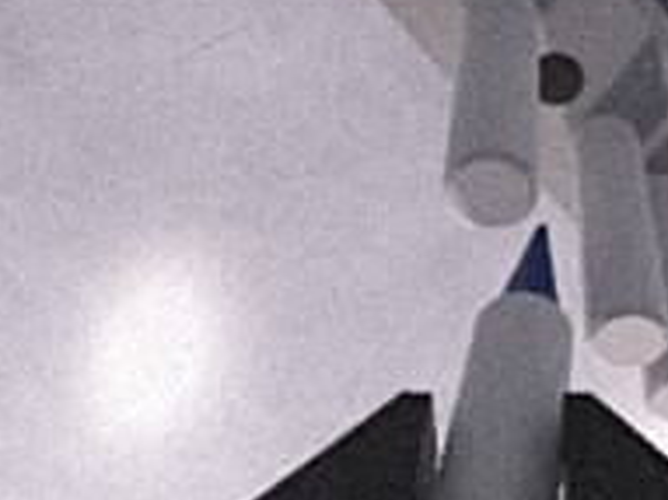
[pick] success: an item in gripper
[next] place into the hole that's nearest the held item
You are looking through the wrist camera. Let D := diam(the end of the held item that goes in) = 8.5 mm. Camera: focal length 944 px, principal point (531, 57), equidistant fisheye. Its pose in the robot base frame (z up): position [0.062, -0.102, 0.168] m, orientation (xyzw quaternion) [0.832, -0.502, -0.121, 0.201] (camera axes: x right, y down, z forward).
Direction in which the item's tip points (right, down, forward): [0.09, -0.31, 0.95]
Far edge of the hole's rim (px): (555, 105)
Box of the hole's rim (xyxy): [524, 52, 585, 105]
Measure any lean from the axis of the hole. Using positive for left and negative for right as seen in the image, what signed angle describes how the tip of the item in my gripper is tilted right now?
-5°
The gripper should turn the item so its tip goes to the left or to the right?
So the tip goes to the left.
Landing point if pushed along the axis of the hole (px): (539, 107)
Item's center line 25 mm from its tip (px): (523, 336)
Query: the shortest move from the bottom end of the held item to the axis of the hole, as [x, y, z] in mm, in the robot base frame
[5.7, 0.3, 0.0]
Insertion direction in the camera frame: [0.00, -0.46, 0.89]
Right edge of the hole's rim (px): (585, 78)
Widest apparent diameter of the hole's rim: 61 px
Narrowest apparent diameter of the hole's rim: 53 px
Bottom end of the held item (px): (541, 229)
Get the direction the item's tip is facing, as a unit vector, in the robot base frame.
[-0.10, -0.15, -0.98]
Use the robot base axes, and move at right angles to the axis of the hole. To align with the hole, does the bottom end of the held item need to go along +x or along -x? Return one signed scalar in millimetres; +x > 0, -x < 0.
5.7
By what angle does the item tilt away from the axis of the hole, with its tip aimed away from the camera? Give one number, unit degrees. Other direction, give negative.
9
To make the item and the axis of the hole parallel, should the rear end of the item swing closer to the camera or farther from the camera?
Farther
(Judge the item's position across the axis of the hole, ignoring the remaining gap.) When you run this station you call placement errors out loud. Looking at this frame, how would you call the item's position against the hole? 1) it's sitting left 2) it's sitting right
1
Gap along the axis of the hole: 32.2 mm
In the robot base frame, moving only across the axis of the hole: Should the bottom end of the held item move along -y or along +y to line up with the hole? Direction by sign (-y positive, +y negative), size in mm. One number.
-0.3
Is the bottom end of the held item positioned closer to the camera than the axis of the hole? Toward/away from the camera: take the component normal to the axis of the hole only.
No
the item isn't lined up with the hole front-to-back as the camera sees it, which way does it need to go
forward, toward the camera
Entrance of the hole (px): (555, 79)
